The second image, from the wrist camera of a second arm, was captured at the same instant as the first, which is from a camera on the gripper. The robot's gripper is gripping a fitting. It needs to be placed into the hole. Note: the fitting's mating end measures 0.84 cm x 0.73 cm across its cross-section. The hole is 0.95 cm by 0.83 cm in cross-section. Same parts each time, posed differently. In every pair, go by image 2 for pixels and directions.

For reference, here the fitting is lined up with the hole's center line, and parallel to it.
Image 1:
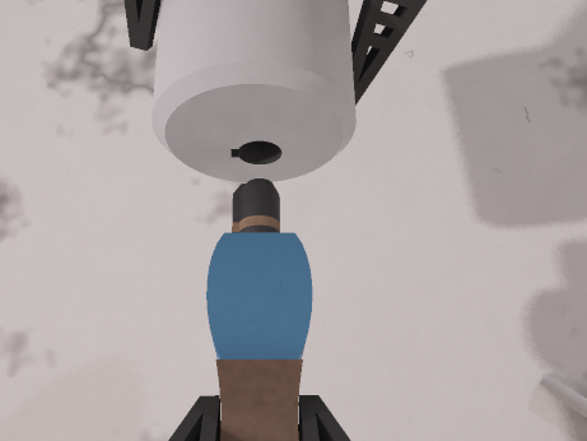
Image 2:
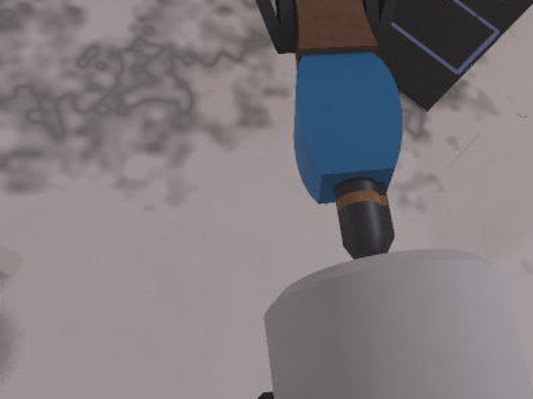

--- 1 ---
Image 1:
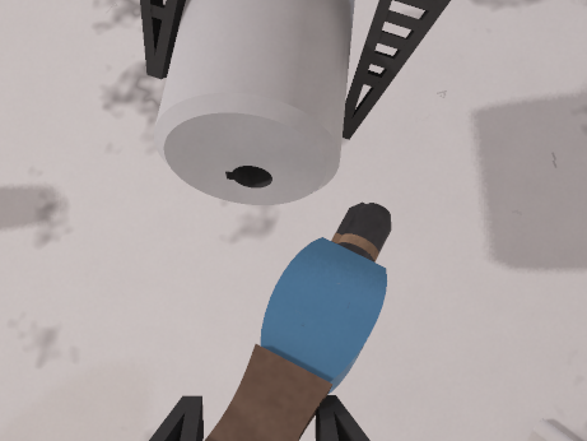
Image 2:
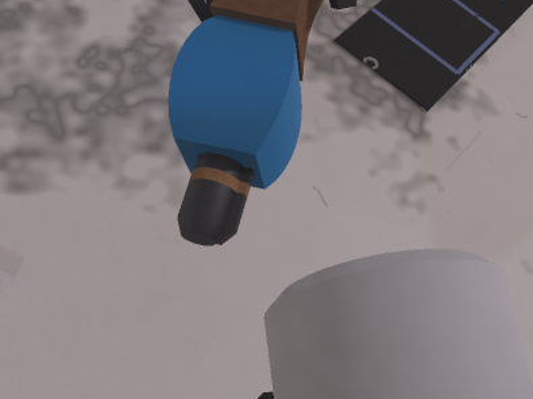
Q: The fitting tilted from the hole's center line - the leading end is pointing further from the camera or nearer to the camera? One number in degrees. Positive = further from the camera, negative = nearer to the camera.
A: 0
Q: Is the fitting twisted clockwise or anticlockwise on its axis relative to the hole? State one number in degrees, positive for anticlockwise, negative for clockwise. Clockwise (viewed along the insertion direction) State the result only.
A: -6
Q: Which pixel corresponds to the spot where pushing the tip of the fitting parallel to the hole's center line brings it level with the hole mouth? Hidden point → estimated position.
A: (204, 304)
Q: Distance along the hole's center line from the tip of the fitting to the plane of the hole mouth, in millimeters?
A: 9.8 mm

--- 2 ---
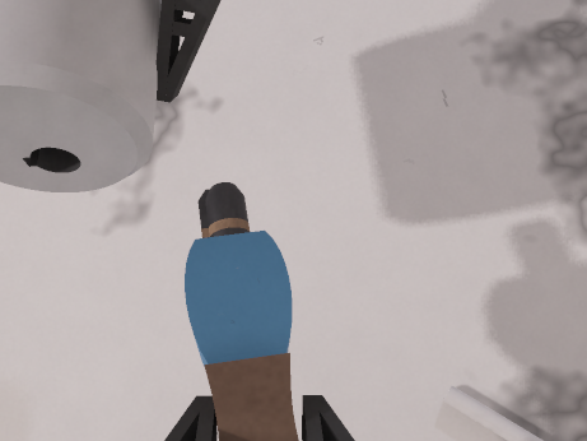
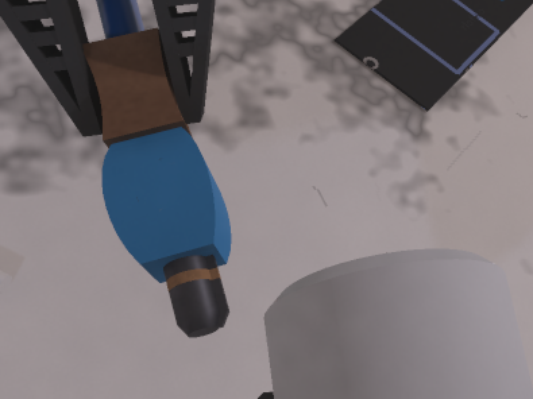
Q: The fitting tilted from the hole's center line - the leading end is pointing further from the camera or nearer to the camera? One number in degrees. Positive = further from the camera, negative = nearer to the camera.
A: 1
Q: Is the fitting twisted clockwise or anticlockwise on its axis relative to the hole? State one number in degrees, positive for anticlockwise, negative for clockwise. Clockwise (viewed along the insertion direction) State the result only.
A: -7
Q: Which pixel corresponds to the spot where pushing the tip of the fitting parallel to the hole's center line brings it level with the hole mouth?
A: (203, 336)
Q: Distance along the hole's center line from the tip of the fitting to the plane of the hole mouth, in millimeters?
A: 0.8 mm

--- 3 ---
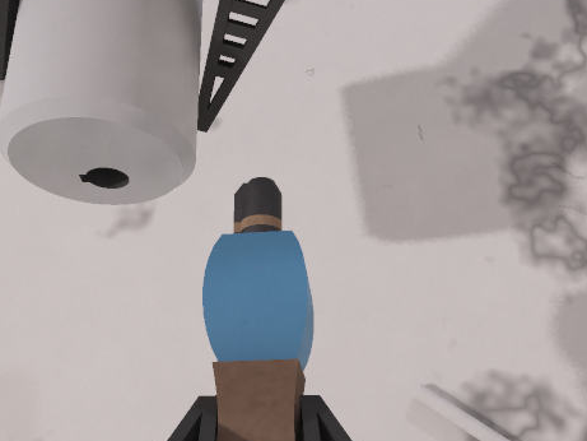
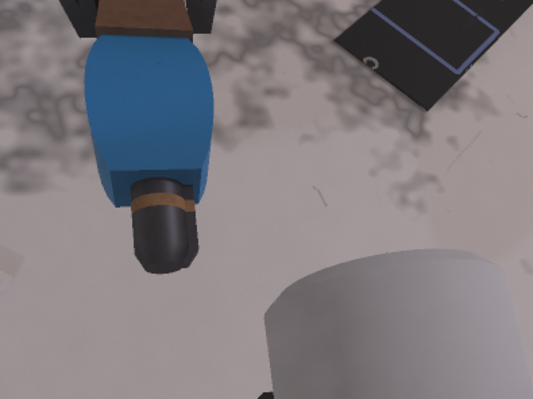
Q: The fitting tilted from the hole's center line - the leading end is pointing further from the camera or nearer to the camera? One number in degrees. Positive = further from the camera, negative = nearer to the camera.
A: -1
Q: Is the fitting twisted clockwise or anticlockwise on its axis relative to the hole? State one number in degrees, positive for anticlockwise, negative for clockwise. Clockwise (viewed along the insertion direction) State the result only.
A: 8
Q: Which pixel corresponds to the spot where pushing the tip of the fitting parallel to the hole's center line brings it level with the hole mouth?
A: (167, 307)
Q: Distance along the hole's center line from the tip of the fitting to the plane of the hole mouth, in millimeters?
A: 5.7 mm

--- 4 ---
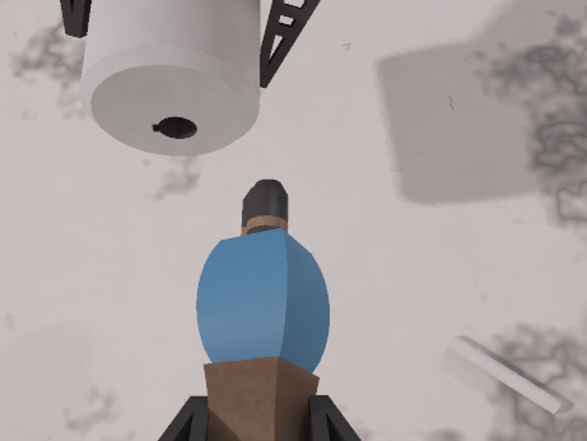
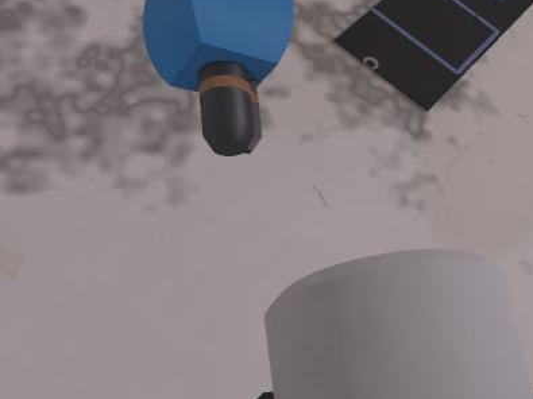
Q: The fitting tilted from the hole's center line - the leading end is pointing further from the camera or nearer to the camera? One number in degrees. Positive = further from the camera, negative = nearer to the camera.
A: 0
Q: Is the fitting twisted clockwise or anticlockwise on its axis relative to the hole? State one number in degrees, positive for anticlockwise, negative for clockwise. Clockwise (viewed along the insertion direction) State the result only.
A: 29
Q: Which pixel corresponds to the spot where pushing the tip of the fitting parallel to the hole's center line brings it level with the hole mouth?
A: (246, 287)
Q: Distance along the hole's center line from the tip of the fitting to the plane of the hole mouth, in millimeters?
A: 20.8 mm

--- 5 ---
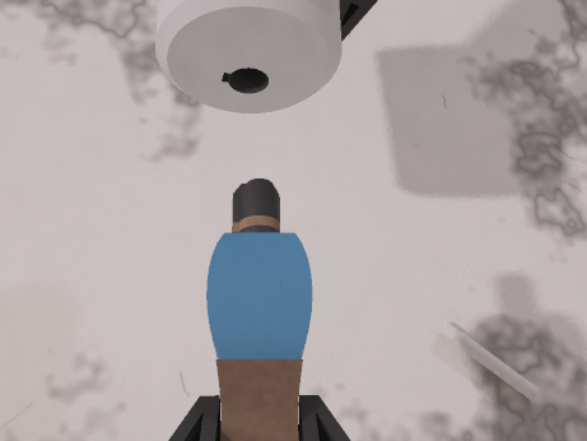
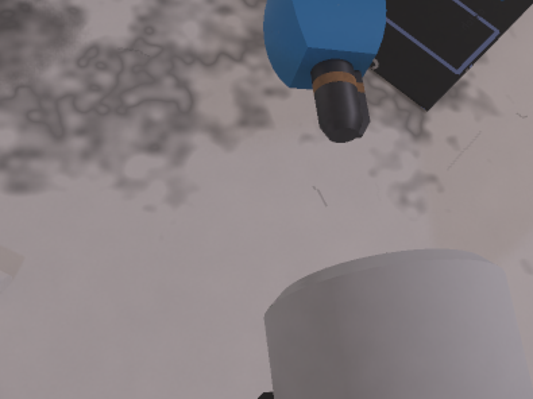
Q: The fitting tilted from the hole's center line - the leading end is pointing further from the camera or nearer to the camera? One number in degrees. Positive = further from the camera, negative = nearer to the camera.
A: 0
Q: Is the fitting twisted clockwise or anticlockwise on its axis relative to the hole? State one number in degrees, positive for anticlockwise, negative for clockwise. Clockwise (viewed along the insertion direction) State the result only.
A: 13
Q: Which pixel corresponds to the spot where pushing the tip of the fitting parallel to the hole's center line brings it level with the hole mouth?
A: (370, 288)
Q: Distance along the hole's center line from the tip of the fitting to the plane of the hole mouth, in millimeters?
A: 26.1 mm
